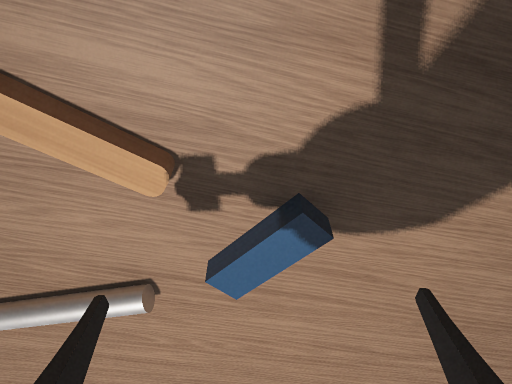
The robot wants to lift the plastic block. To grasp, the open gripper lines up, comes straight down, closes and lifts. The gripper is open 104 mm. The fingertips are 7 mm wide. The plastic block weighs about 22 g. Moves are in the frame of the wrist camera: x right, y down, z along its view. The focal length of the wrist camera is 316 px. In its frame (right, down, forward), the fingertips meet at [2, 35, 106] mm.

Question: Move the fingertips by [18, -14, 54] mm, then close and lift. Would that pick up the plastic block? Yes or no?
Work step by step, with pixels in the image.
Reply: Open fingertips: [192, 236] and [398, 231]
Their height above the table: 9 mm
Way in: clear.
The fingers overlap it by 6 mm from their tips.
Width at the pads: 39 mm
Once gripped, the pads press on it about 10° from head-on.
Weight: about 22 g
Center of mass: [265, 250], 19 mm horizontally from the middle of where it's gripped
The pads can hold that.
Answer: Yes

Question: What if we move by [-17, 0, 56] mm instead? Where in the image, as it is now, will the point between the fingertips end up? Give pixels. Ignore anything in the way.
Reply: [227, 260]

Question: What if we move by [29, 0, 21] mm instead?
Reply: [331, 279]

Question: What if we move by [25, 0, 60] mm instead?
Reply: [306, 258]

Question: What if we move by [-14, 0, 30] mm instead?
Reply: [226, 273]

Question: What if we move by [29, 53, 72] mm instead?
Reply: [310, 348]

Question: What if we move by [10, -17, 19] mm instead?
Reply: [285, 237]

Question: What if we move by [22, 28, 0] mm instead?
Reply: [325, 379]
